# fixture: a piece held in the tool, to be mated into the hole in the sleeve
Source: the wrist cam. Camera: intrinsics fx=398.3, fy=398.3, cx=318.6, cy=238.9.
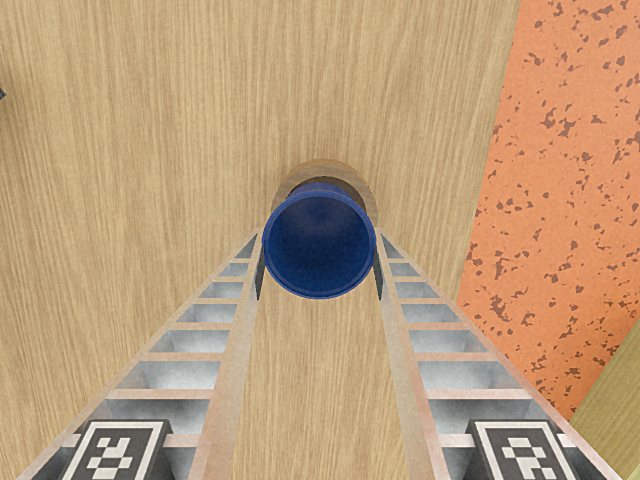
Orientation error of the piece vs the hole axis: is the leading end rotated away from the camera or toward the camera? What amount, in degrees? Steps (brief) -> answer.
If it were straight, the piece would be seen about 18° from end-on
It's seen about 16° from end-on
Its back end leans 18 - 16 = 2° toward the camera, so its leading end points away from the camera
=> away, 2°

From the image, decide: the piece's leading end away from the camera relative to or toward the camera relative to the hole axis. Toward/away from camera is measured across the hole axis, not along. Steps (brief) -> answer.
Leading end at (319, 222), hole at (324, 218)
Gap along the axis ≈ 3.7 mm
Pushed straight in, it lands at (319, 220)
Its miss has a component of 1.7 px away from the camera
Scale that way ≈ 1.99 px/mm
Offset = 1.7 / 1.99 = 0.9 mm
=> away
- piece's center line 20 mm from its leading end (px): (319, 235)
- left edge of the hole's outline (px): (281, 218)
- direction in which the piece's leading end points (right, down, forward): [0.00, -0.32, 0.95]
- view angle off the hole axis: 18°
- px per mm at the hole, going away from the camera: 2.0
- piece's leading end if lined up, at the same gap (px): (324, 221)
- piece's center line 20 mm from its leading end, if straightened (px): (318, 237)
